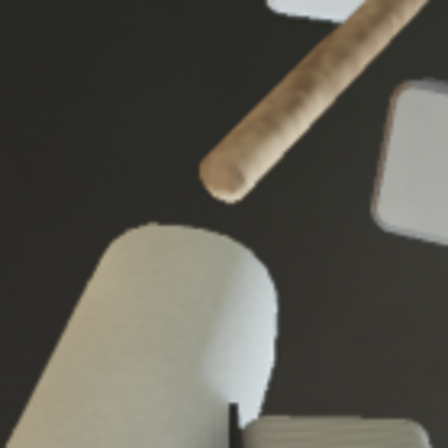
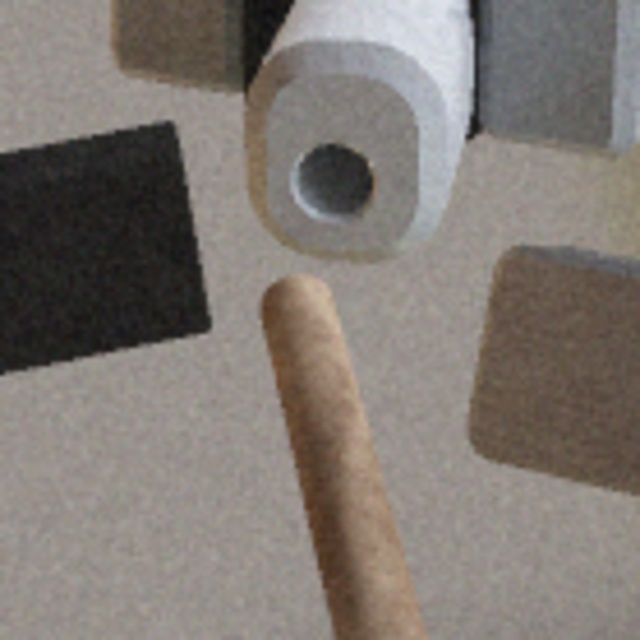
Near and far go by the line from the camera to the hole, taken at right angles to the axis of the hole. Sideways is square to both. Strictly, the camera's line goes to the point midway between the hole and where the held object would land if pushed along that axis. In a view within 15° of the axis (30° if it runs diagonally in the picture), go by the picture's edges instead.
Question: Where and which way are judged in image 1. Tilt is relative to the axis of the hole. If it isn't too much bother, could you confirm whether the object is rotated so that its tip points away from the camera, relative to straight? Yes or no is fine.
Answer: Yes

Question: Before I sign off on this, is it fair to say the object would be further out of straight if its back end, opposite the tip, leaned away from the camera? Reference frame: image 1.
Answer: No

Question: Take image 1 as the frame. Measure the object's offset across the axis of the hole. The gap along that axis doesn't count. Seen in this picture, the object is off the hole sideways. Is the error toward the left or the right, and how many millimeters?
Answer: Toward the left, 0.7 mm

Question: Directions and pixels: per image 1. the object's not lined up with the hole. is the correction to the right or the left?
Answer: to the right

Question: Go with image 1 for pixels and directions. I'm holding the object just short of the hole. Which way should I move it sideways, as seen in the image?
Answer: Right.

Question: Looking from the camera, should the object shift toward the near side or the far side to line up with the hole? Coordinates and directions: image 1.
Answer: Far side

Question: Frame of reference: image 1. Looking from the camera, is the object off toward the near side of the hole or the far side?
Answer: Near side

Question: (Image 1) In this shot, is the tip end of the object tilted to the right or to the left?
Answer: It's tilted to the left.

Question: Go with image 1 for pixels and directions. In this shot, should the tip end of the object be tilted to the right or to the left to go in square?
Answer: It should be tilted to the right.

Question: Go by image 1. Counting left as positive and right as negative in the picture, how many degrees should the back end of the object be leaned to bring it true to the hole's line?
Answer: 15°
